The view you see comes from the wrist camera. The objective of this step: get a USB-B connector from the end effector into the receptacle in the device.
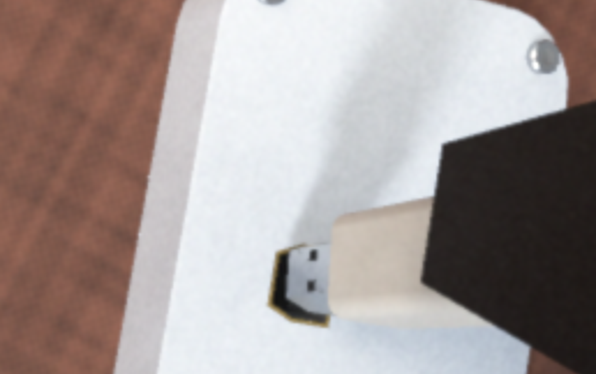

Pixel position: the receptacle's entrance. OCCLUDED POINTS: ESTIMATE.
(303, 284)

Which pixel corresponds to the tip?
(314, 278)

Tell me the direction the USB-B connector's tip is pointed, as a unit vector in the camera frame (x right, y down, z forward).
[-0.30, 0.22, 0.93]

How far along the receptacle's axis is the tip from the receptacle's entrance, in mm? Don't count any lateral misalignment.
2.3 mm

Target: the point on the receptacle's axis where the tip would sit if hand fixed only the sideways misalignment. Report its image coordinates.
(313, 286)

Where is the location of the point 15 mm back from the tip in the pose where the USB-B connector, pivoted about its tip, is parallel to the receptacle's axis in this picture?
(388, 298)

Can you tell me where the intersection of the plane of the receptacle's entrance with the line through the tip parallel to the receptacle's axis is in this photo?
(304, 276)

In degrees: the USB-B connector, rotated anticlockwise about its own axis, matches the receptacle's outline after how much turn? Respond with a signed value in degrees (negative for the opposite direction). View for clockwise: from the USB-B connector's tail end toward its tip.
0.0

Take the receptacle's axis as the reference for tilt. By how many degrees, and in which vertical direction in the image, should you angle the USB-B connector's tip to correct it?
11.1° up
